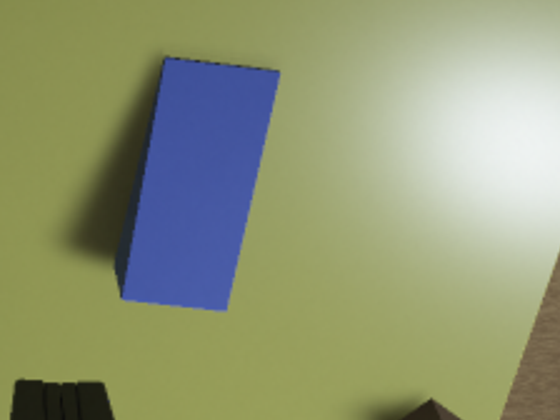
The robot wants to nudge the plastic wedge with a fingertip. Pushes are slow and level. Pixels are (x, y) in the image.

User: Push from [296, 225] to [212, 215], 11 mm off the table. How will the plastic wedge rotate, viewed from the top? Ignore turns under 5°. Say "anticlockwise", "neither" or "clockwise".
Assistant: neither
